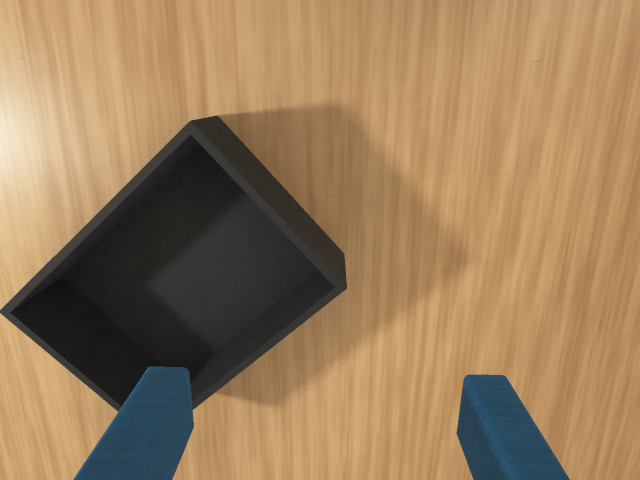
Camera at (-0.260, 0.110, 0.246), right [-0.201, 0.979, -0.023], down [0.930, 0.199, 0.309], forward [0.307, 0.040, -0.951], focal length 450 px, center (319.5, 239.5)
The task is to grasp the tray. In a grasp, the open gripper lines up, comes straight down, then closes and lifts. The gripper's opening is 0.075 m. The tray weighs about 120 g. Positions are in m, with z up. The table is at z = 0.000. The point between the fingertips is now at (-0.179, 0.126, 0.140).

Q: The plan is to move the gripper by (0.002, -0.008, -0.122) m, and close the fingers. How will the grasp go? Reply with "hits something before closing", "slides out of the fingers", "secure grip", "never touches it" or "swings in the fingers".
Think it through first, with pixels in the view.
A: Open fingertips: (243, 253) and (382, 256)
Their height above the table: 0.018 m
Way in: clear.
The fingers overlap it by 0.031 m from their tips.
Width at the pads: 0.018 m
Once gripped, the pads press on it about 15° from head-on.
Weight: about 120 g
Center of mass: (188, 275), 0.078 m horizontally from the middle of where it's gripped
The pads can hold that.
Answer: secure grip

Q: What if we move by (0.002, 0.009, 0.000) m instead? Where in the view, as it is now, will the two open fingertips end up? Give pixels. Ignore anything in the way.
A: (224, 409) and (489, 416)

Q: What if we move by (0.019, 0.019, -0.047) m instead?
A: (269, 370) and (459, 375)

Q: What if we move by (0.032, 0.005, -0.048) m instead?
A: (231, 388) and (415, 393)
